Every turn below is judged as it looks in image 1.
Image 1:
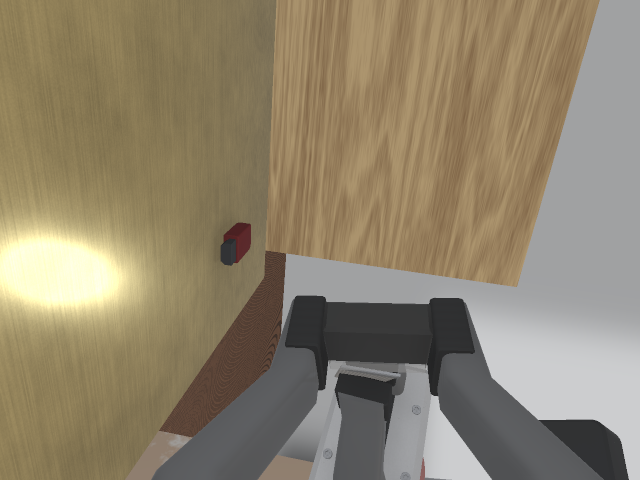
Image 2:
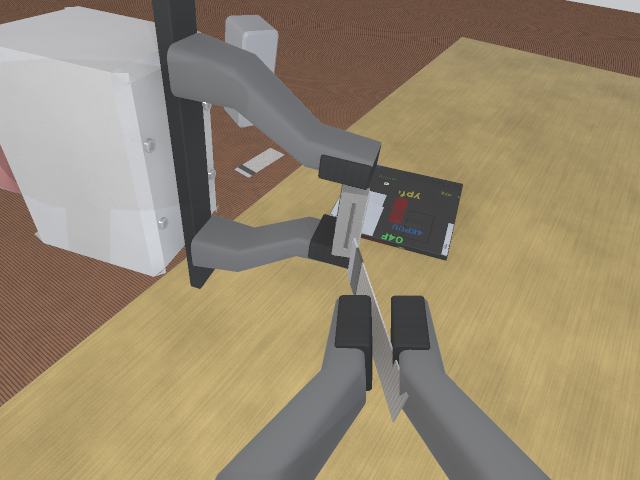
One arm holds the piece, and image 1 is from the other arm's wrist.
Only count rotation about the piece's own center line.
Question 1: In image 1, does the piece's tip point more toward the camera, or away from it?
Toward

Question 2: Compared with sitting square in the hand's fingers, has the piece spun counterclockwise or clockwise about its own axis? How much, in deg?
Counterclockwise, 10°

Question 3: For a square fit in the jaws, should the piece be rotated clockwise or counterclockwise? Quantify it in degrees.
Clockwise, 10°
